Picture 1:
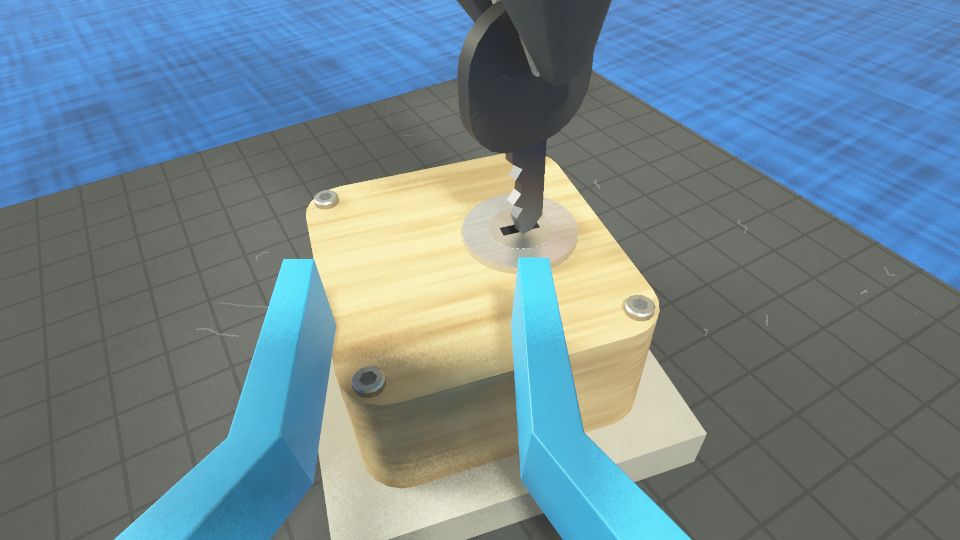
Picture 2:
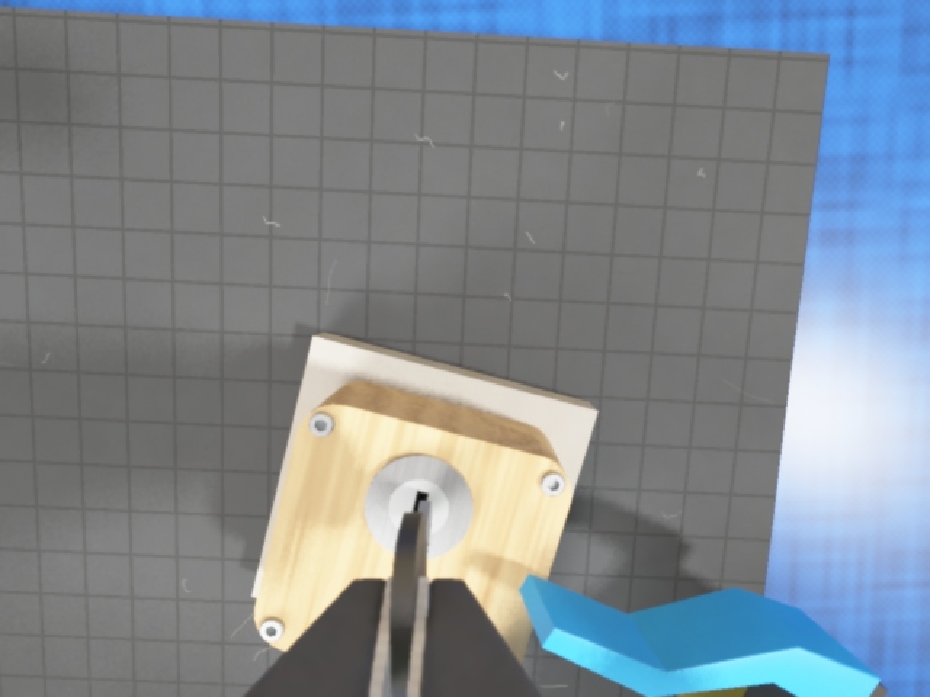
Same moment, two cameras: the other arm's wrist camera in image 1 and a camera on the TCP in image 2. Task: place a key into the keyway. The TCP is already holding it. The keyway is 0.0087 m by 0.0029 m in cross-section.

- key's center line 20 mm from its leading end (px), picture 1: [525, 150]

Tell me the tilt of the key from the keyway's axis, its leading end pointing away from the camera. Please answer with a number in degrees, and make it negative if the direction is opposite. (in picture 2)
0
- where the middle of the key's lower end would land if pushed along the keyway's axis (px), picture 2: [427, 510]
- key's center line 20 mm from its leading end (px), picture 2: [419, 554]
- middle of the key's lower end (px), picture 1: [523, 229]
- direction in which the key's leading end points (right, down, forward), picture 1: [0.03, 0.72, 0.70]
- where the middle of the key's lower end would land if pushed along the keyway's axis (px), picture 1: [523, 233]
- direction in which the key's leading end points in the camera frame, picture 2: [-0.01, -0.13, 0.99]
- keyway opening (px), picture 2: [418, 508]
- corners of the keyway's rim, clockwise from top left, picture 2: [417, 490], [429, 493], [420, 526], [408, 523]

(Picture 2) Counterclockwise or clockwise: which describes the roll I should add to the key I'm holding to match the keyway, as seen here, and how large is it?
Clockwise, 15°.

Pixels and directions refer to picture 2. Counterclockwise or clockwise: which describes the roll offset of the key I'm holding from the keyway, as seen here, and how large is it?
Counterclockwise, 15°.
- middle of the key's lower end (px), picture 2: [426, 512]
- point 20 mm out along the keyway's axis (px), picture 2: [409, 549]
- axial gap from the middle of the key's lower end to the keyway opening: 1 mm
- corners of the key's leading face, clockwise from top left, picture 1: [515, 228], [524, 224], [531, 230], [522, 234]
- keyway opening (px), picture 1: [519, 227]
